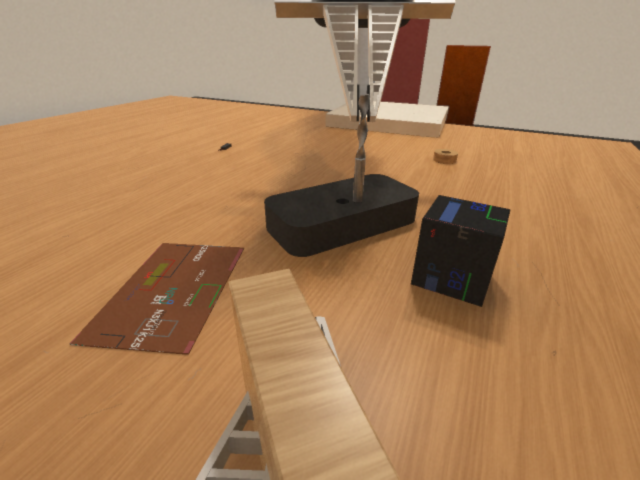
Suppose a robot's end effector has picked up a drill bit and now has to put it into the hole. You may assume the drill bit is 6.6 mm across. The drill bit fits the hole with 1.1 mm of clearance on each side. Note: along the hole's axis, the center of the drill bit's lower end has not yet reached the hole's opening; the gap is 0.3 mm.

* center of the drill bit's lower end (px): [357, 201]
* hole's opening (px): [342, 201]
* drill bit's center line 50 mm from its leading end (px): [362, 125]
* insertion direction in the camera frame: [-0.01, 0.86, 0.51]
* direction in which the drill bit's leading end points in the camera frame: [-0.01, 0.86, 0.51]
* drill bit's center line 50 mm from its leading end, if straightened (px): [362, 125]
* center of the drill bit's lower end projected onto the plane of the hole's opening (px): [357, 201]

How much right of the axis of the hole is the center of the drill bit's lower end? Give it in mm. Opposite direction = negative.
10.0
